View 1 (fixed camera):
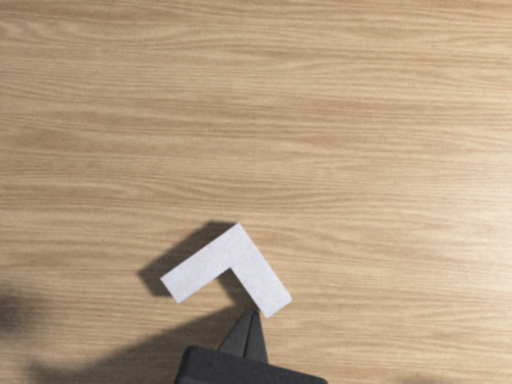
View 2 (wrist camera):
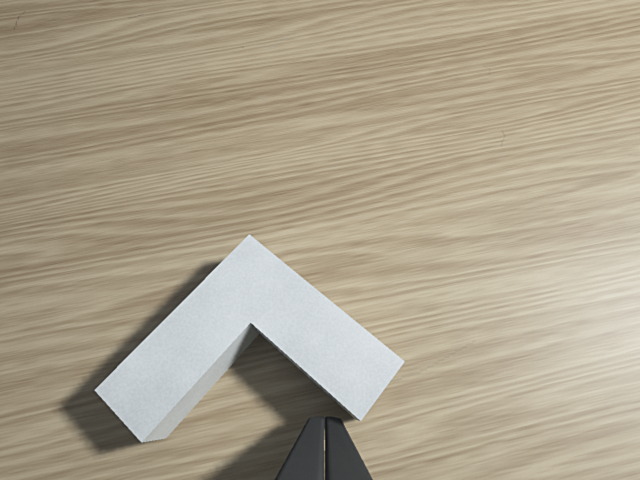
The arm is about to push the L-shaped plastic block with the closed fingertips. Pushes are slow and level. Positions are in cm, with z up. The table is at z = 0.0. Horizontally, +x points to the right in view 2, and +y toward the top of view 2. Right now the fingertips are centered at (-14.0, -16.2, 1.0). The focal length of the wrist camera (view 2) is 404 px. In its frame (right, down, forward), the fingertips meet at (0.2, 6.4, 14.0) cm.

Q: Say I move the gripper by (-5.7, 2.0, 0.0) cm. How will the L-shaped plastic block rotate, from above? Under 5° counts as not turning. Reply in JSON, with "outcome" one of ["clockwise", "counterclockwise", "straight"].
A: {"outcome": "clockwise"}

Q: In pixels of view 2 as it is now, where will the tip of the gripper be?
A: (169, 362)

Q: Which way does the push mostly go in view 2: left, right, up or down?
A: left

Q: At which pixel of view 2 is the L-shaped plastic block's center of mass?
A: (255, 338)

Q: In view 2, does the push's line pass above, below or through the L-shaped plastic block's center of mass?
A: Below it
